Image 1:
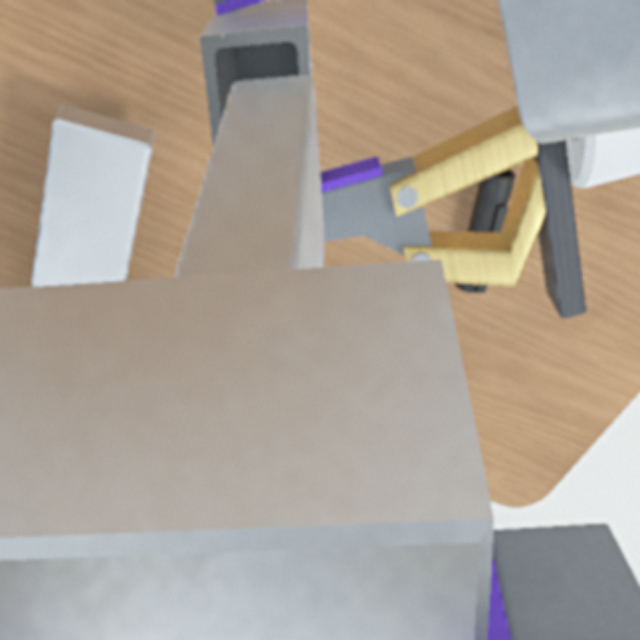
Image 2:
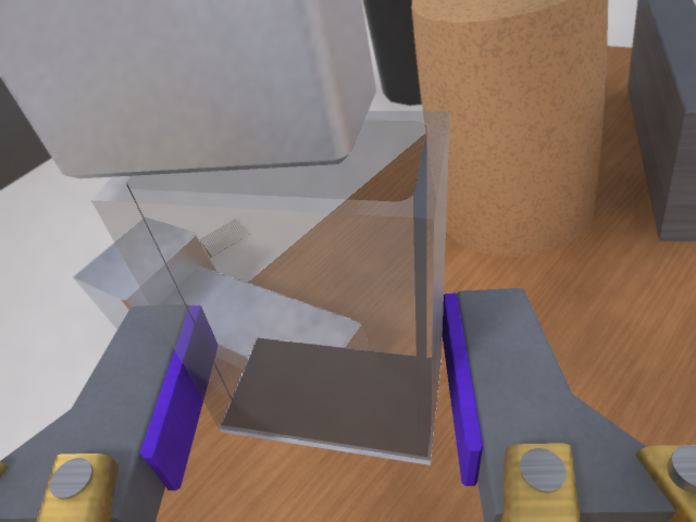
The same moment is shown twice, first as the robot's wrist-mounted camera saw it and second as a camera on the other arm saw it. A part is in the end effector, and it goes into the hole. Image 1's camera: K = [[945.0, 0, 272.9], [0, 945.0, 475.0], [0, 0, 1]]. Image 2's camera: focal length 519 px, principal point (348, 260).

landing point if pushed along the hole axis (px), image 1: (280, 158)
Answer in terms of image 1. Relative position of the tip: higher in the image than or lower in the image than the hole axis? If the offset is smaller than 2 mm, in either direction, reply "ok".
lower
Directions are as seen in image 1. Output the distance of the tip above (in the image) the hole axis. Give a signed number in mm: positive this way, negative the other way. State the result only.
-4
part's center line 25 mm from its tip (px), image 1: (272, 218)
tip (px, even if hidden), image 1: (279, 163)
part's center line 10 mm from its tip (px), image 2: (184, 37)
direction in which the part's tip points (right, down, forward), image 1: [0.05, -0.61, 0.79]
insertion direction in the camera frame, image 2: [0.10, 0.72, 0.69]
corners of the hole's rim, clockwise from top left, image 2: (180, 117), (428, 120), (412, 202), (120, 188)
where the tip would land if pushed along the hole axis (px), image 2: (231, 166)
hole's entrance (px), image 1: (263, 135)
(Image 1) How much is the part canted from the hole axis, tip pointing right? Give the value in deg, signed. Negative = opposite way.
2
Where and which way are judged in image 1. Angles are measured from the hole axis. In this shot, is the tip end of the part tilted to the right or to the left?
It's tilted to the right.
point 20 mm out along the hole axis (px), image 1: (259, 162)
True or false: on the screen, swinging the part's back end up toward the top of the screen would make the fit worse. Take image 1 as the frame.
False
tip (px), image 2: (223, 138)
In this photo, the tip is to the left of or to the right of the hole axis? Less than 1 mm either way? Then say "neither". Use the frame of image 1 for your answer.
right
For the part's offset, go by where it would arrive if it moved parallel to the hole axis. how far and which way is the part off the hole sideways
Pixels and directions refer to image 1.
3 mm right
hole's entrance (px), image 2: (279, 153)
